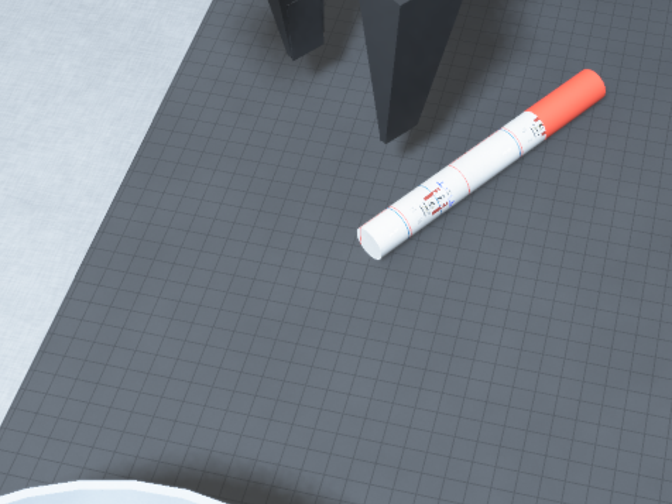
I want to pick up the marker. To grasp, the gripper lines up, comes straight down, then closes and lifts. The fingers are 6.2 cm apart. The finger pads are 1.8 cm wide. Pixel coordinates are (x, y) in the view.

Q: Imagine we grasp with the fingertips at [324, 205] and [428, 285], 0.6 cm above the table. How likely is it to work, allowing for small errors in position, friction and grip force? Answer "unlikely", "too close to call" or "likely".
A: likely
